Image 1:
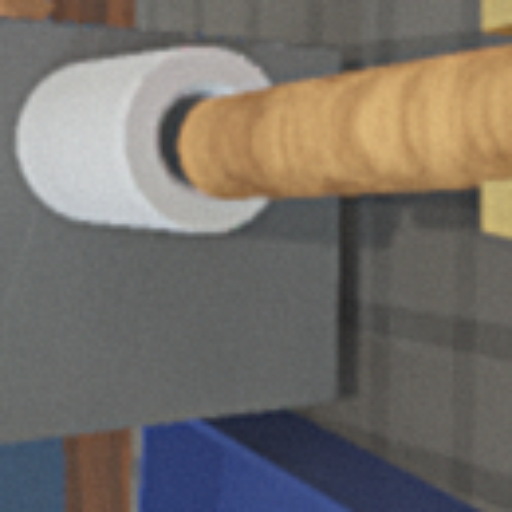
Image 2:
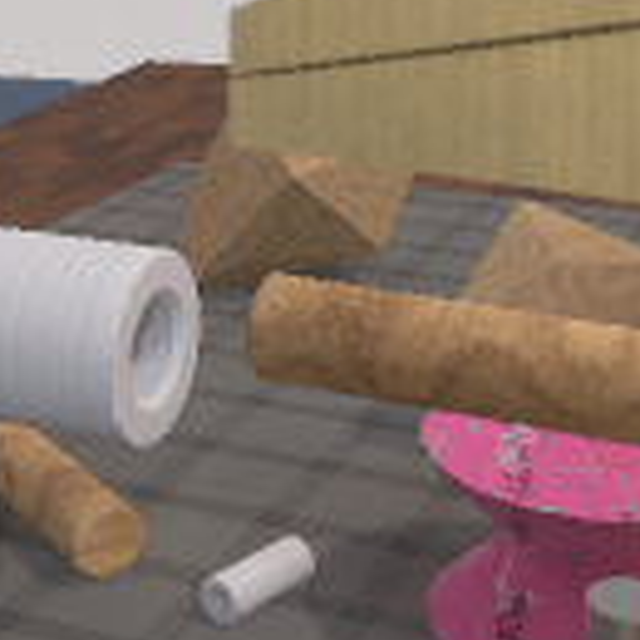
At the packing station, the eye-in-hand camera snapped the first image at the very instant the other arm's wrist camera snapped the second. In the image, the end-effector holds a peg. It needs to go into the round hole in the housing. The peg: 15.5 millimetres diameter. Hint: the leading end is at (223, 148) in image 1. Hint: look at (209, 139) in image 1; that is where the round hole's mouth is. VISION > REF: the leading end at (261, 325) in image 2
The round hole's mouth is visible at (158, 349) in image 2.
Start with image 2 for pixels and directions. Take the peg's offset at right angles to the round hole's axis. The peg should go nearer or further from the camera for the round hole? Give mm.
Further, 4.1 mm.

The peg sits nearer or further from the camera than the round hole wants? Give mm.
Nearer, 4.1 mm.

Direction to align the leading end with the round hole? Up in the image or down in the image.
down

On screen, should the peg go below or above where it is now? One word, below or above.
below

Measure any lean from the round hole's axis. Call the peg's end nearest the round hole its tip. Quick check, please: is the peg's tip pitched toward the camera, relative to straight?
Yes

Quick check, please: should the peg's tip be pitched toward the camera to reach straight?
No
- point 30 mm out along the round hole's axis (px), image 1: (309, 137)
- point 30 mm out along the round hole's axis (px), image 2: (346, 379)
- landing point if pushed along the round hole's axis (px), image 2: (153, 309)
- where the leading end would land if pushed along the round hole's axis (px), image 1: (170, 149)
